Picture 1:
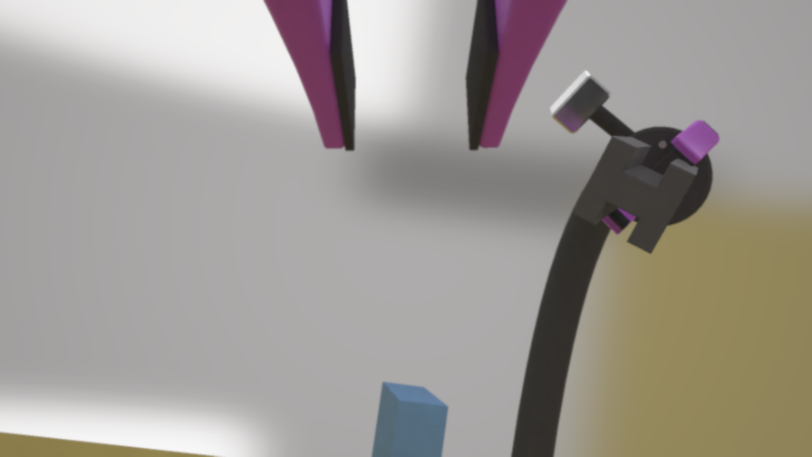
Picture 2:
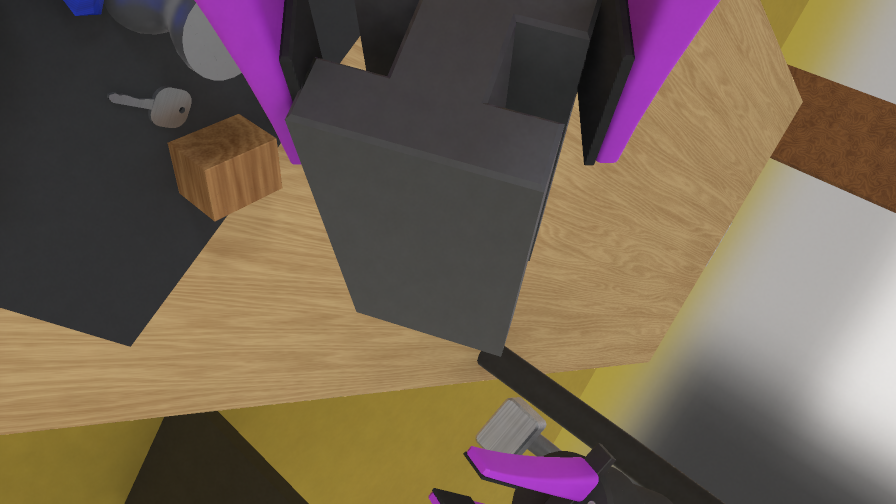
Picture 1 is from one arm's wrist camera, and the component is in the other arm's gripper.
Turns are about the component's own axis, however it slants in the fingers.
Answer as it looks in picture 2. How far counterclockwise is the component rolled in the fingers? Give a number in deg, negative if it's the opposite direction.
-18

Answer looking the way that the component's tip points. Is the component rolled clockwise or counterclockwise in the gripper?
clockwise

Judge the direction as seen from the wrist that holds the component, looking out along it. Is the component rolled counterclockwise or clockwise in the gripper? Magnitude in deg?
clockwise, 18°

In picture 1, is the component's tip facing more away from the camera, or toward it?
toward
